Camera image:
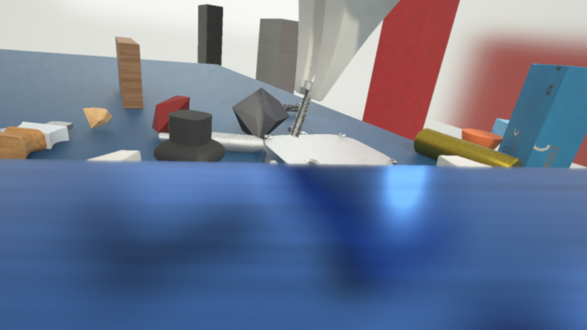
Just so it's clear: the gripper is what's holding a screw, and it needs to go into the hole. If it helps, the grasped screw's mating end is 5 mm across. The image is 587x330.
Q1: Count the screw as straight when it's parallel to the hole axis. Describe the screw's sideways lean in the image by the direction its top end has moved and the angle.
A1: Right, 12°
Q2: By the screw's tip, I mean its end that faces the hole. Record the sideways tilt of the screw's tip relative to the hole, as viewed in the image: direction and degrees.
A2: Left, 12°
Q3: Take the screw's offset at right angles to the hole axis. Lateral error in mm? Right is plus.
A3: -10.4 mm
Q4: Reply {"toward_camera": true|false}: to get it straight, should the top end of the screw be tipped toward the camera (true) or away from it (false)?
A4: {"toward_camera": true}
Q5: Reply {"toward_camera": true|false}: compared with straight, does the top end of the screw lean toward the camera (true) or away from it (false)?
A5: {"toward_camera": false}
